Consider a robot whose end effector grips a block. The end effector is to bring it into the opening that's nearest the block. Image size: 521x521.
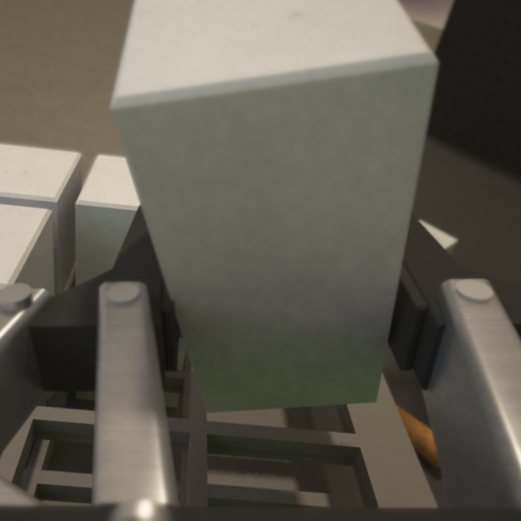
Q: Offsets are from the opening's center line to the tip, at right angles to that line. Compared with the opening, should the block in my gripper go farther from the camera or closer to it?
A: It should go farther from the camera.

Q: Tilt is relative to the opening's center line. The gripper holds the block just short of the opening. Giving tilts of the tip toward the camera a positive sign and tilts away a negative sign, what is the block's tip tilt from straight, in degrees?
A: -19.4°

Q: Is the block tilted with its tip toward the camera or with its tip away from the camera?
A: It's tilted 19.4° with its tip away from the camera.

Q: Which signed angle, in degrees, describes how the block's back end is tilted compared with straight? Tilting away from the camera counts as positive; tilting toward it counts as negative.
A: -19.4°

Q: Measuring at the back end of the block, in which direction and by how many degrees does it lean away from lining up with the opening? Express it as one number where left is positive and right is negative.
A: +10.2°

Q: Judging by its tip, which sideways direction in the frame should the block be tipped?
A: Left
